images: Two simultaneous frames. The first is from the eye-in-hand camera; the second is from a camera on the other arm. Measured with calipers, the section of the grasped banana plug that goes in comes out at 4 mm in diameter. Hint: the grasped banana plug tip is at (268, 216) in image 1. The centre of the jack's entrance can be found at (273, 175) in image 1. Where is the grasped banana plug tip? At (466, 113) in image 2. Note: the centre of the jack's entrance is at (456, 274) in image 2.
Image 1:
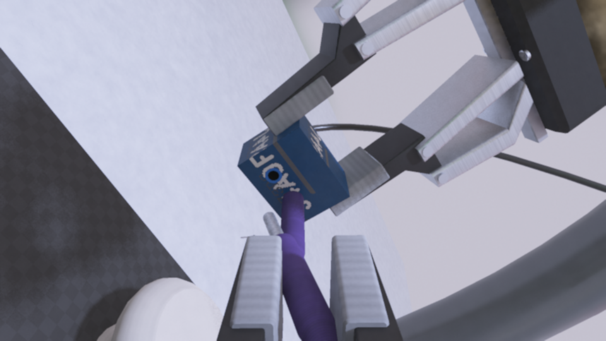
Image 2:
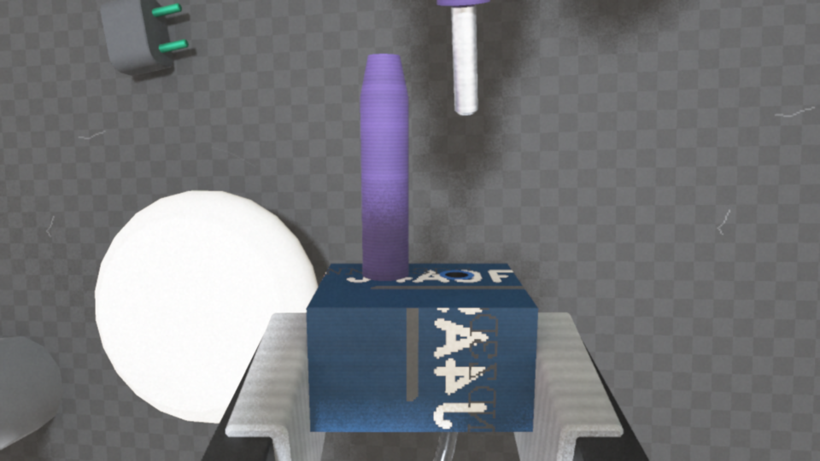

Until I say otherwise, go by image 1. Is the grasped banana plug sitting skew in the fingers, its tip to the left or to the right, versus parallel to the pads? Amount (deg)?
Left, 15°

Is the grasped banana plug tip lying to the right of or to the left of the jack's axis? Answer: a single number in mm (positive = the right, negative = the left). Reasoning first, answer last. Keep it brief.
Tip at (268, 216), jack at (273, 175)
Gap along the axis ≈ 29.4 mm
Pushed straight in, it lands at (273, 172)
Its miss has a component of 0.5 px to the left
Scale that way ≈ 2.65 px/mm
Offset = 0.5 / 2.65 = 0.2 mm
Answer: -0.2

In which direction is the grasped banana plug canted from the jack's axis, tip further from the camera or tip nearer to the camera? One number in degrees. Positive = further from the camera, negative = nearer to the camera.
7

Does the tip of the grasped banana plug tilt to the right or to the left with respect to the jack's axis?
Left

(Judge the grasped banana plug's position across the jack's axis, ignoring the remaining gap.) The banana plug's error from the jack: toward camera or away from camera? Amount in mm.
Toward camera, 1.4 mm.

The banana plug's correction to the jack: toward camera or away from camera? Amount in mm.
Away from camera, 1.4 mm.

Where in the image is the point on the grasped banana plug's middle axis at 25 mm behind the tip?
(287, 260)

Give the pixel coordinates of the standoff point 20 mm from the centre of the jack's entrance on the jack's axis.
(270, 204)

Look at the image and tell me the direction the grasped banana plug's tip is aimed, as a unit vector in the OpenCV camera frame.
[-0.27, -0.37, 0.89]

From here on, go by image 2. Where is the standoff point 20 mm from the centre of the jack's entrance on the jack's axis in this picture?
(458, 166)

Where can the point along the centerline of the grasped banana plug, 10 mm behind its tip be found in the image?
(464, 53)

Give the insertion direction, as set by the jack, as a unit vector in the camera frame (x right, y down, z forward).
[0.00, 0.98, 0.18]

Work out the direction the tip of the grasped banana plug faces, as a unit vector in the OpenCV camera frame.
[0.07, 0.89, 0.44]

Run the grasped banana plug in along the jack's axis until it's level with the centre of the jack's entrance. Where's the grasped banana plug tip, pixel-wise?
(463, 276)
